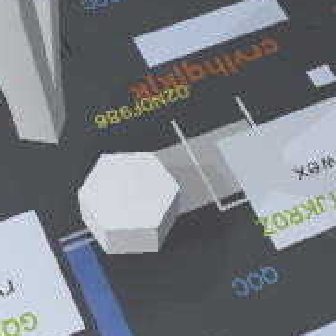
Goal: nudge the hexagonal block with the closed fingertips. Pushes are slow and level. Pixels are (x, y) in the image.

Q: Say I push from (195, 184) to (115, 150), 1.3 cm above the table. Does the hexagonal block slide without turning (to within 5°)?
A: No.
